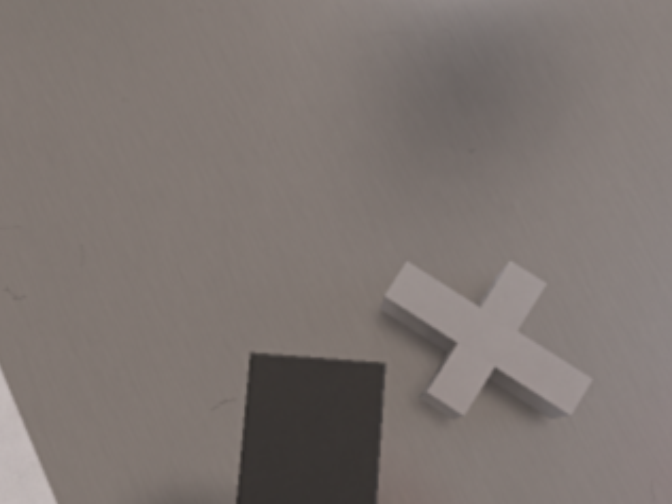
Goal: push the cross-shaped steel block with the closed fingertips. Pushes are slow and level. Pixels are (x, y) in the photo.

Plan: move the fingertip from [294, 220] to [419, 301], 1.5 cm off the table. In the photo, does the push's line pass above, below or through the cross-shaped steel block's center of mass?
Through it

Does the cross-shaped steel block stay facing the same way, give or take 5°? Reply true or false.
true
